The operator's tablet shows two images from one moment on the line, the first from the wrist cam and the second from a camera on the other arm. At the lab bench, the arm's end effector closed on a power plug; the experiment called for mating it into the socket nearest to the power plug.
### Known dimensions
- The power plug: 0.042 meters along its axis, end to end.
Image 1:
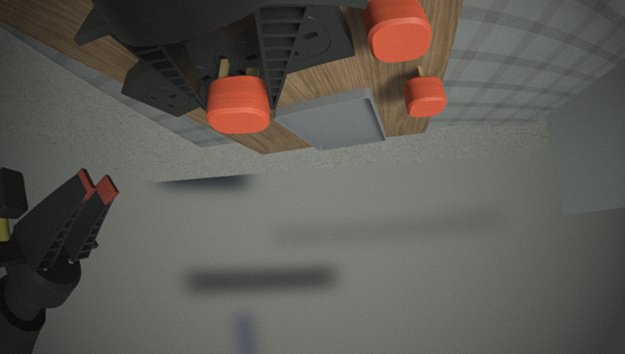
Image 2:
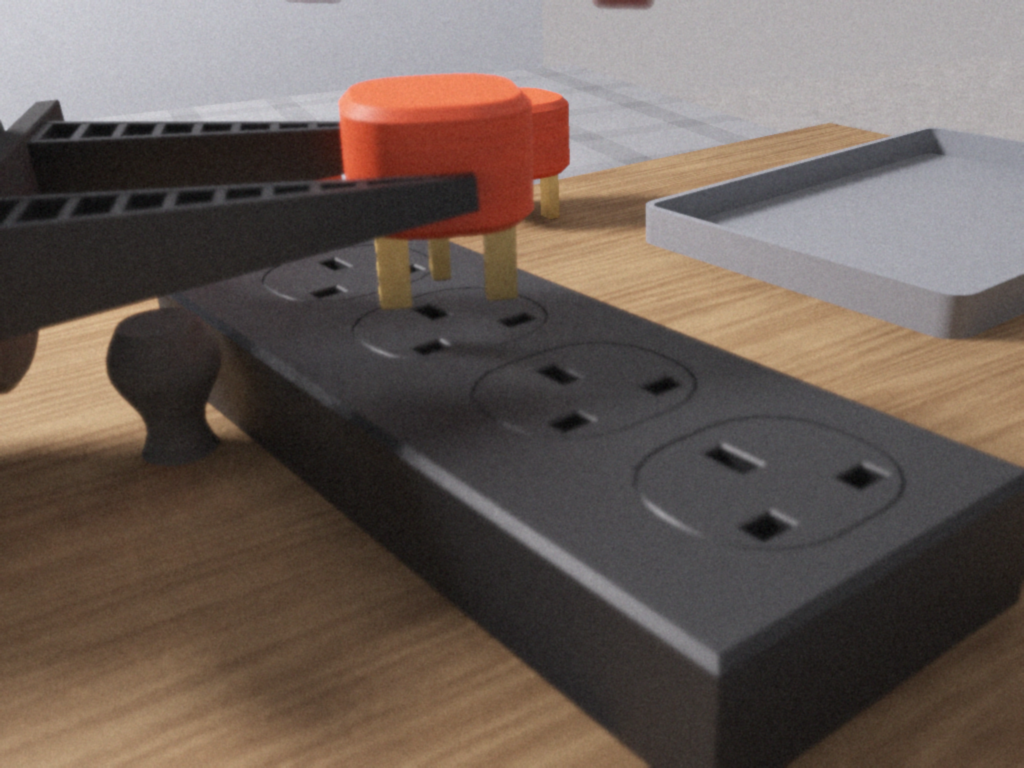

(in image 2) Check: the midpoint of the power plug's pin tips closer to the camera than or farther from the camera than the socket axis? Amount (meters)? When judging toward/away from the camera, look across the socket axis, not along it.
0.0005 m farther
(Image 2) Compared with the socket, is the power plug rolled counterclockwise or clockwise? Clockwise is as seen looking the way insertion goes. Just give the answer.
Clockwise
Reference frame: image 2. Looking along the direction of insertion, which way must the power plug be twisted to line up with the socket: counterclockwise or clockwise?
counterclockwise
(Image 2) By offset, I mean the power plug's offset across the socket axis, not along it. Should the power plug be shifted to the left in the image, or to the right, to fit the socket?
It should be shifted to the right.
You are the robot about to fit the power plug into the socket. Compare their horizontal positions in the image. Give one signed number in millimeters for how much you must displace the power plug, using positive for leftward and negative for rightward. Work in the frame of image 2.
-0.8 mm
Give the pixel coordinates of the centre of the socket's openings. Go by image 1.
[242, 61]
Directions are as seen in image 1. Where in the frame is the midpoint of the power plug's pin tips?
[242, 69]
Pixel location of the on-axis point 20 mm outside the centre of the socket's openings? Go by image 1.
[240, 84]
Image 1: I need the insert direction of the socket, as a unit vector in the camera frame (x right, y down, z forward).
[-0.05, -0.98, 0.19]
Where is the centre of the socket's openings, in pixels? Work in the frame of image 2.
[450, 320]
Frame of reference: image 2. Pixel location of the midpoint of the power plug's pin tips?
[444, 286]
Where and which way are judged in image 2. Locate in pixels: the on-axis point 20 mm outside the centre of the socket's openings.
[444, 232]
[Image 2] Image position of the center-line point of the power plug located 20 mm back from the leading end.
[439, 196]
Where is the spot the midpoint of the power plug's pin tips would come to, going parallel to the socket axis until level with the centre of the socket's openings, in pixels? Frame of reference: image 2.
[446, 320]
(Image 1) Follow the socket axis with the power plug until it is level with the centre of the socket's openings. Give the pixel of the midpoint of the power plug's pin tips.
[243, 60]
